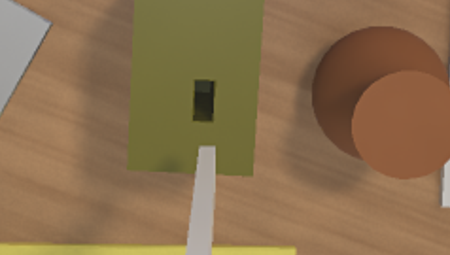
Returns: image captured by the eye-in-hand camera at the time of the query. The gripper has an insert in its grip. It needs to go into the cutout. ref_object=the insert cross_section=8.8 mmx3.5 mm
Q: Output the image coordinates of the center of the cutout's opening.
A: (204, 101)
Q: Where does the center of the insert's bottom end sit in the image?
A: (207, 166)
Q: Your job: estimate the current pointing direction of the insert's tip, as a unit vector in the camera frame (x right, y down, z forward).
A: [0.04, -0.15, 0.99]
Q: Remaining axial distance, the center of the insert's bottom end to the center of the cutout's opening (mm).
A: Unclear when looking along the axis: about 11 to 35 mm. A look from the side would help.
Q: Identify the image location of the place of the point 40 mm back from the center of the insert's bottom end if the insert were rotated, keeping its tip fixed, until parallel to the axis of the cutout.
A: (211, 235)
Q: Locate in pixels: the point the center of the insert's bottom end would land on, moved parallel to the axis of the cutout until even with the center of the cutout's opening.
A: (205, 137)
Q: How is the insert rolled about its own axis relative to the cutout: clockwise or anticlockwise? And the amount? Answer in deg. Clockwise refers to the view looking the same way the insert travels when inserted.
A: Anticlockwise, 3°
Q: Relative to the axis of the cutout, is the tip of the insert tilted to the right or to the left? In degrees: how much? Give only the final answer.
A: Right, 3°
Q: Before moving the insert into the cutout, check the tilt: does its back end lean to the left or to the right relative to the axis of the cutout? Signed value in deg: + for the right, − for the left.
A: -3
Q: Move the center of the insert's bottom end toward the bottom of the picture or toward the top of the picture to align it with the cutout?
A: Up
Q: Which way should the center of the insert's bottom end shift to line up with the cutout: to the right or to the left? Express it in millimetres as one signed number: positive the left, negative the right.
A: 0.4
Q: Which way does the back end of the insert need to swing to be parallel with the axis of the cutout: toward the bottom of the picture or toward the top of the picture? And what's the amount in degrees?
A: 0°
